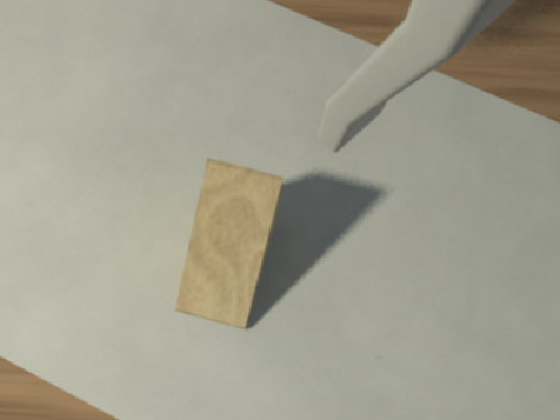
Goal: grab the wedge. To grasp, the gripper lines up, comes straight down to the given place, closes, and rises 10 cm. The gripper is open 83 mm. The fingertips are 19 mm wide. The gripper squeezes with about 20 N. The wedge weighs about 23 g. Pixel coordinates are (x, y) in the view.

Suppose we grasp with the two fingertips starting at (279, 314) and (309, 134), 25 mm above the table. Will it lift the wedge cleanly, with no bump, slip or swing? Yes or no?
No
